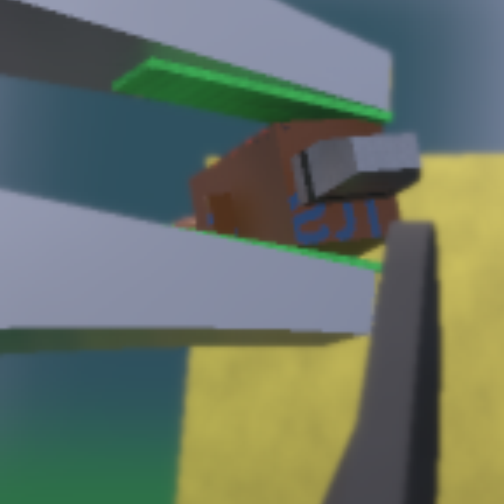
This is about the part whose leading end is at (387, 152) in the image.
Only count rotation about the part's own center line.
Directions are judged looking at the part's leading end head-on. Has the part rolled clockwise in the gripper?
No
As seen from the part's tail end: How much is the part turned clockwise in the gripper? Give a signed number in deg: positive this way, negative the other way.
15
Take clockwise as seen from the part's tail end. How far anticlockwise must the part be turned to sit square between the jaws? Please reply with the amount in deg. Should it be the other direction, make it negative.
15
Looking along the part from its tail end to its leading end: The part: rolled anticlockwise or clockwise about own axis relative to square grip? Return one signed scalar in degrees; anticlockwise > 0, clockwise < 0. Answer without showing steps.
-15
